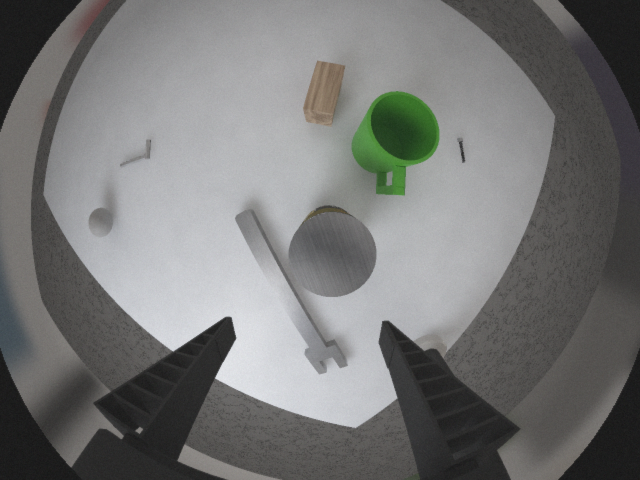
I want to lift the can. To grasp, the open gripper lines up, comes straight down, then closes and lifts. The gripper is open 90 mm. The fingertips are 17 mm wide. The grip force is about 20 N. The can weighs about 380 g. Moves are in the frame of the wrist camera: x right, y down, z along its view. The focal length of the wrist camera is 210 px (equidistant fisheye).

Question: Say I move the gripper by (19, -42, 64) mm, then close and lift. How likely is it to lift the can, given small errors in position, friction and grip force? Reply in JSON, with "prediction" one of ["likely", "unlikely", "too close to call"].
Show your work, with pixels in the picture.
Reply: Open fingertips: (279, 255) and (382, 255)
Their height above the table: 103 mm
Way in: clear.
The fingers overlap it by 7 mm from their tips.
Width at the pads: 73 mm
Once gripped, the pads press on it head-on.
Weight: about 380 g
Center of mass: (330, 242), 0 mm horizontally from the middle of where it's gripped
The pads can hold that.
Answer: {"prediction": "likely"}
